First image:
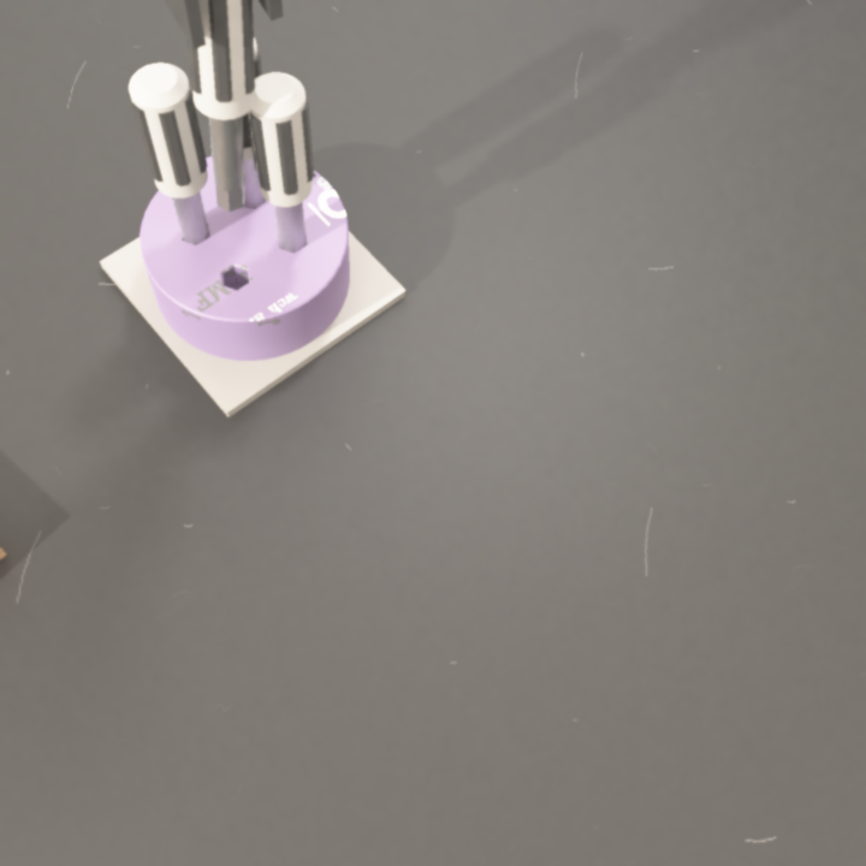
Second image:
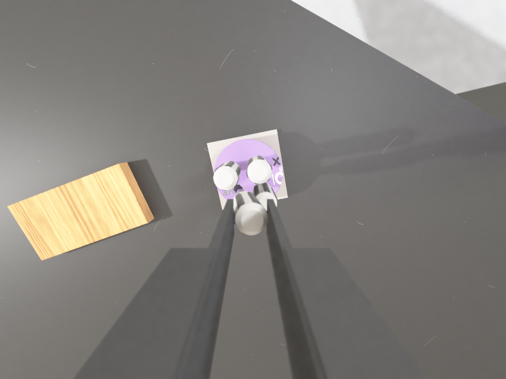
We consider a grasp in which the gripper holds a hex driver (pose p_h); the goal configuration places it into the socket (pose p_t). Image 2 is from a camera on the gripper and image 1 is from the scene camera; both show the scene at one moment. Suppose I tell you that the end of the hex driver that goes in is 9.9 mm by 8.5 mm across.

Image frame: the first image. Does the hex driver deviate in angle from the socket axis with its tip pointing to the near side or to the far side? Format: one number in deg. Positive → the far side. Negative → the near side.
-5.8
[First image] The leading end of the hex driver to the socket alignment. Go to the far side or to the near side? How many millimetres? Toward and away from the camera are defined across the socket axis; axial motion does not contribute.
near side, 4.5 mm
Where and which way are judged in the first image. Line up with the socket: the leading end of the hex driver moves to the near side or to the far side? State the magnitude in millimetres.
near side, 4.5 mm
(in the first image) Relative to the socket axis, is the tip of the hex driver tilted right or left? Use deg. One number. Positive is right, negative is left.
-5.1
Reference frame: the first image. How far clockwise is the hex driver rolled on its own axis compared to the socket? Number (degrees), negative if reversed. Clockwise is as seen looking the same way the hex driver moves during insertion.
+11.0
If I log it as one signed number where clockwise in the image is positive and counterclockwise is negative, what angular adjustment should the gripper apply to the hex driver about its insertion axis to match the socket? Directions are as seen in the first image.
-11.0°
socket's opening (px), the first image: (235, 277)
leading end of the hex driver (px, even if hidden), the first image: (231, 202)
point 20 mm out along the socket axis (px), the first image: (228, 243)
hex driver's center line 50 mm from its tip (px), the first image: (223, 79)
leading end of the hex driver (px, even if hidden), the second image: (240, 193)
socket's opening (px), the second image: (238, 189)
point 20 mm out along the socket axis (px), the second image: (237, 193)
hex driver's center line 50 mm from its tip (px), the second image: (245, 205)
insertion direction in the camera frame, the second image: [0.00, -0.22, 0.98]
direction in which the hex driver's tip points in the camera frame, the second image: [-0.11, -0.14, 0.98]
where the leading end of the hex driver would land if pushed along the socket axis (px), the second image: (242, 186)
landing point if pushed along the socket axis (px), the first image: (243, 264)
